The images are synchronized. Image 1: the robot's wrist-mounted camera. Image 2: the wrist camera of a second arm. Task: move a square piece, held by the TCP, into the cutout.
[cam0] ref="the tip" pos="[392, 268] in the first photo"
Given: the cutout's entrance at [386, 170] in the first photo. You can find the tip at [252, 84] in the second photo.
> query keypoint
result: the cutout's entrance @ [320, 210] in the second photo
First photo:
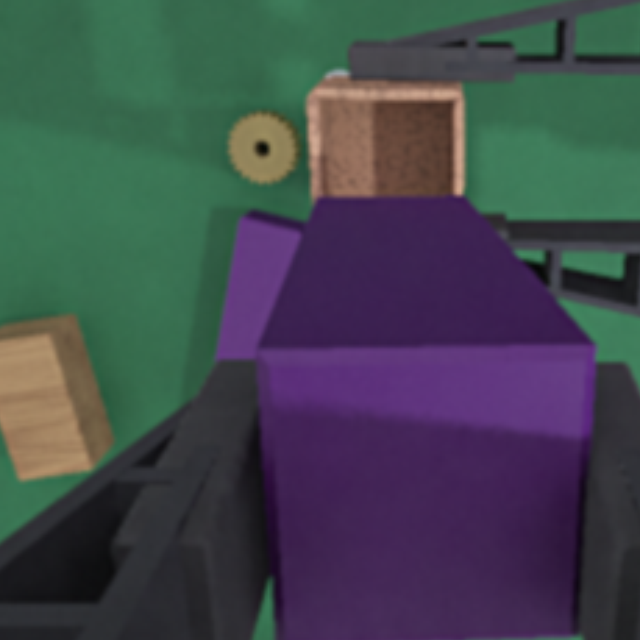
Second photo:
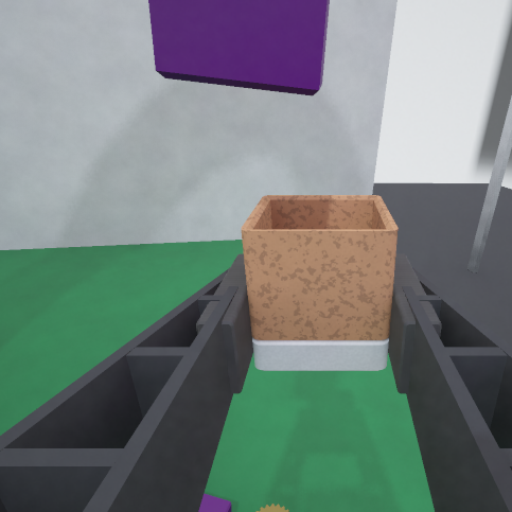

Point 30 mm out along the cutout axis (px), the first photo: [379, 198]
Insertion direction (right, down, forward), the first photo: [-0.01, -0.44, 0.90]
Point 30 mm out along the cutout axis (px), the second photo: [319, 82]
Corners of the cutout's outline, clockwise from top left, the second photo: [270, 196], [373, 196], [388, 228], [250, 228]
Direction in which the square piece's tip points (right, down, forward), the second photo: [-0.11, 0.87, 0.48]
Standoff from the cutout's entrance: 29.6 mm
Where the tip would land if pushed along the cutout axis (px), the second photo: [262, 212]
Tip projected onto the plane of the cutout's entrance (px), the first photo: [397, 233]
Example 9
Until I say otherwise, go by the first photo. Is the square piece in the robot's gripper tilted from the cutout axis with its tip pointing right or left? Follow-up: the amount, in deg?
Left, 4°
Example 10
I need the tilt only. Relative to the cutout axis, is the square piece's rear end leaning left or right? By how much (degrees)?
Right, 4°
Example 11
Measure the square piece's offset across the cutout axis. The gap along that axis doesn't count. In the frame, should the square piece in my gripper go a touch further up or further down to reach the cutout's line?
up
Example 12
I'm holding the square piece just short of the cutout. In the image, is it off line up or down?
down
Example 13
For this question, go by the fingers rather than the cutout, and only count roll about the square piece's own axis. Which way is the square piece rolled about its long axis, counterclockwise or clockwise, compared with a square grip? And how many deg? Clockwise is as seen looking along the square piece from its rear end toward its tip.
0°
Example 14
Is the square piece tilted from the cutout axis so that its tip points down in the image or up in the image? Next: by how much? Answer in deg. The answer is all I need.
Down, 6°
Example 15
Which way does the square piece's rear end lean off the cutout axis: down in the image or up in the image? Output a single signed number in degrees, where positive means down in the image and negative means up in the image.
-6
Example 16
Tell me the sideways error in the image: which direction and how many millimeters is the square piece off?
Right, 2.2 mm
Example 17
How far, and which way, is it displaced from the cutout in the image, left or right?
2.2 mm right
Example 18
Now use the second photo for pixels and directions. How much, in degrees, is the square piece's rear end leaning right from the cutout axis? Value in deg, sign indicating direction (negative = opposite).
6
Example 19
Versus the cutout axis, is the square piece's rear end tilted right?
Yes
